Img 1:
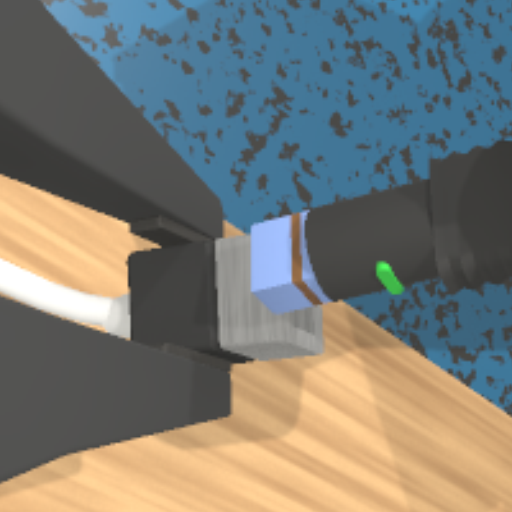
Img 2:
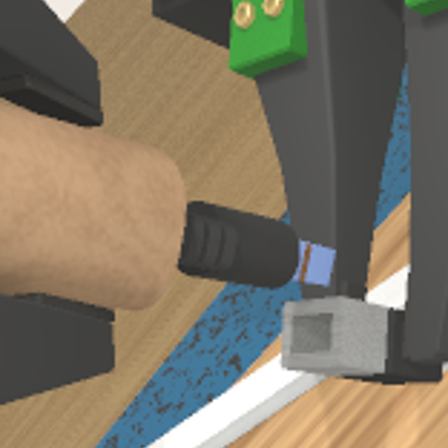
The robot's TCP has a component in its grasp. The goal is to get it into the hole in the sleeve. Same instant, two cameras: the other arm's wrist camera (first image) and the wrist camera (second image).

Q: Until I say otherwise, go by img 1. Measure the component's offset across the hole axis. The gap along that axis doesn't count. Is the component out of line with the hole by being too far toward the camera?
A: Yes

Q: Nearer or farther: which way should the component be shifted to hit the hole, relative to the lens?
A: Farther

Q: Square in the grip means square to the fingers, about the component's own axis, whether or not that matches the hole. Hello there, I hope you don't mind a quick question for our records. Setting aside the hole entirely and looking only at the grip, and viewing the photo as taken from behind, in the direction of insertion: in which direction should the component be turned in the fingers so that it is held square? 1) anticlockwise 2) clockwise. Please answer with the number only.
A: 1

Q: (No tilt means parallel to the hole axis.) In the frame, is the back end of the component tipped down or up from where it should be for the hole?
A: up

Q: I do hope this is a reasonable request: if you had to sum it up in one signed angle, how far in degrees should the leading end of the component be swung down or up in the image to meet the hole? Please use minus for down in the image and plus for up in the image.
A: +5°

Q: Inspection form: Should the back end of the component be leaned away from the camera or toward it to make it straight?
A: The back end should be leaned 6° toward the camera.

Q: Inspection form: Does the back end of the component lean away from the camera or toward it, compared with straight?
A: The back end leans 6° away from the camera.

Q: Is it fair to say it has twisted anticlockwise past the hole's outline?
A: No

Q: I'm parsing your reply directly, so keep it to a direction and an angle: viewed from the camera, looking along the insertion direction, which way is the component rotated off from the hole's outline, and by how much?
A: clockwise 16°

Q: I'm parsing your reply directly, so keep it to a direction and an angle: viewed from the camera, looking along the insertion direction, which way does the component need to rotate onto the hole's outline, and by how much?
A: counterclockwise 16°

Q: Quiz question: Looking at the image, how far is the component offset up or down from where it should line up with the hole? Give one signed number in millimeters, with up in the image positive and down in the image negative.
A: +3.4 mm

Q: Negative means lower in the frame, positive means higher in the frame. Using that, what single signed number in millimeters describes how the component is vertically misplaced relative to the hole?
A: +3.4 mm
